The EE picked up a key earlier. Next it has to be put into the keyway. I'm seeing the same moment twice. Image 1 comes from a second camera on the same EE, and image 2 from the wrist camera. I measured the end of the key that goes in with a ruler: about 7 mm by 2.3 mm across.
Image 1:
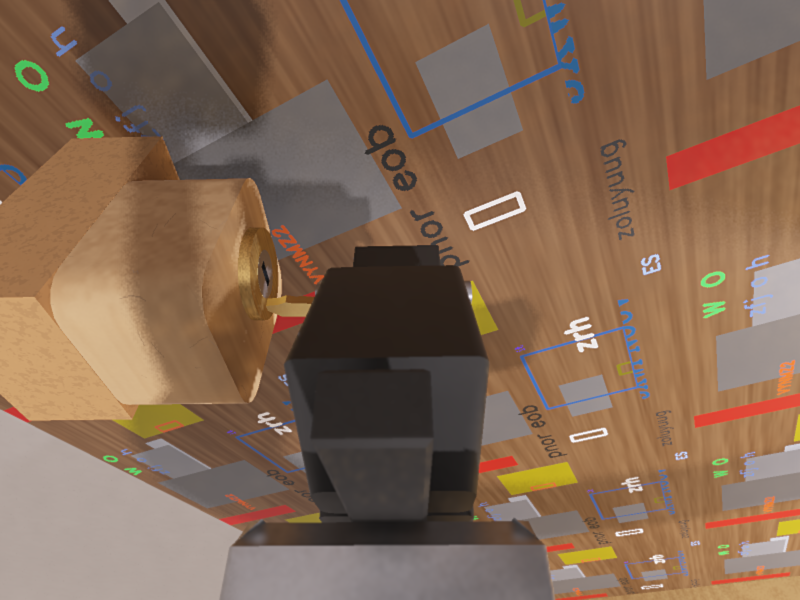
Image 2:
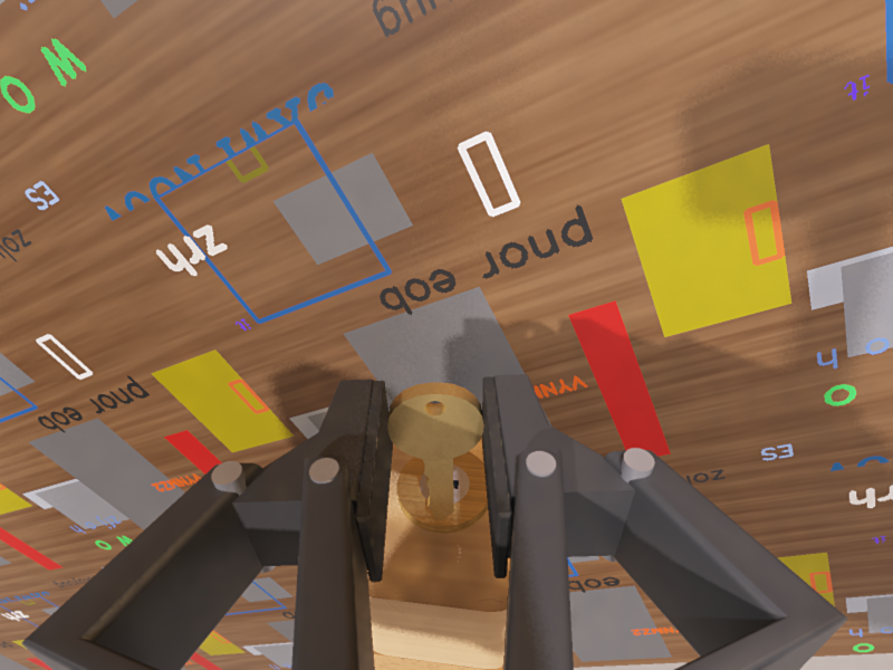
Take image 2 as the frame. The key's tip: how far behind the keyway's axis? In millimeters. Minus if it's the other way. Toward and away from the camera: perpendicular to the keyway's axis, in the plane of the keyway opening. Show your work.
Image 2: tip at (438, 515), keyway at (444, 483)
Image 1: tip at (267, 304), keyway at (265, 274)
Let g be the gap along the axis, d the offset away from image 2's camera, and s the offset to the right in image 2
s ≈ -1.8 mm
In image 2 it looks -7.3 mm out along the axis: 0.6 g + 0.8 d + 0.01 s = -7.3
In image 1 it looks 0.3 mm out along the axis: 0.96 g + 0.18 d + 0.23 s = 0.3
Solving: g = 2.9 mm, d = -11.2 mm
=> -11.2
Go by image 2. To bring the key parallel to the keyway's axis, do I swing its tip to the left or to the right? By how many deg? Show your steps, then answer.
Tip at (438, 515)
30 mm back along its center line: (436, 430)
If it were straight, that would be at (433, 430)
The difference has a component of 2.6 px to the right
At about 4.9 px/mm, that's 2.6 / 4.9 = 0.5 mm
Its back end leans asin(0.5 / 30) = 1° that way, so its tip points to the left
=> 1° right
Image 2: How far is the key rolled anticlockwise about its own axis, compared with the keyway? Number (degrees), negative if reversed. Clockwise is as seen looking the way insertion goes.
9
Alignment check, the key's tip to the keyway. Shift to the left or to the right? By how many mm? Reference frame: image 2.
1.8 mm right
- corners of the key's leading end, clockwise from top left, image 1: (267, 298), (269, 303), (267, 310), (266, 306)
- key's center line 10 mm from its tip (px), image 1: (307, 304)
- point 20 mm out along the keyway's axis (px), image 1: (340, 272)
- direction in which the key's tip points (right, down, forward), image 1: [-1.00, 0.01, 0.01]
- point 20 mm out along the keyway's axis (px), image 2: (441, 431)
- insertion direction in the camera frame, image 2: [0.03, 0.79, 0.62]
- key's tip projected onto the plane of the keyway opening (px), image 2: (439, 522)
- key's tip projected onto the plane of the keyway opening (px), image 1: (256, 305)
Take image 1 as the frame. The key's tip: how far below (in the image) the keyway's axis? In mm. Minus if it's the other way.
8.0
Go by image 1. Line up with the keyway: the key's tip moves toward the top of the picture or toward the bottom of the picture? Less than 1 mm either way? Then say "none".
up
